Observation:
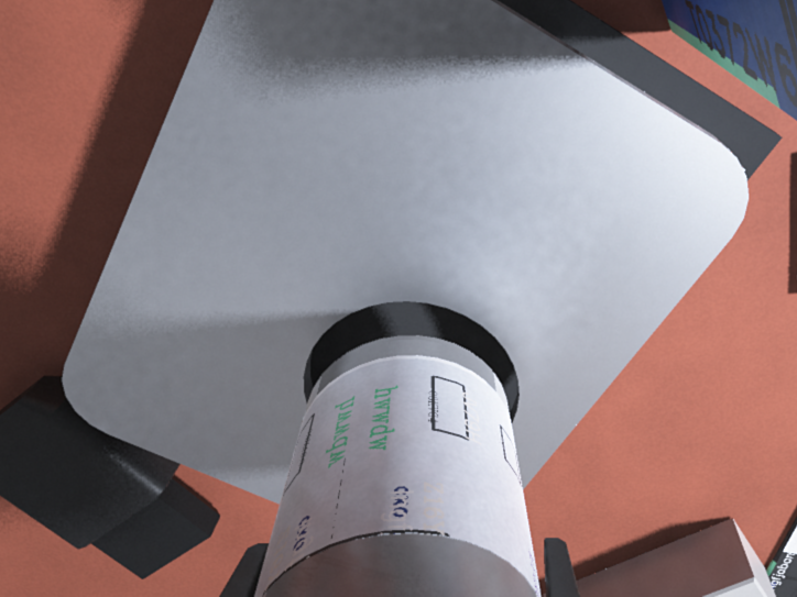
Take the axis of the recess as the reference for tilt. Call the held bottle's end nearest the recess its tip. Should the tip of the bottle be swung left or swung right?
It should be swung right.
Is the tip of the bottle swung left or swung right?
It's swung left.
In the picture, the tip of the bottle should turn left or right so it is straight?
right
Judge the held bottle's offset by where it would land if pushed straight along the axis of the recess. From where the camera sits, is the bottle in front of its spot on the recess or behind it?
in front
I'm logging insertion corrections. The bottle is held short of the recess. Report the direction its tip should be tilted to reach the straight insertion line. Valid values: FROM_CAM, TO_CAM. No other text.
TO_CAM
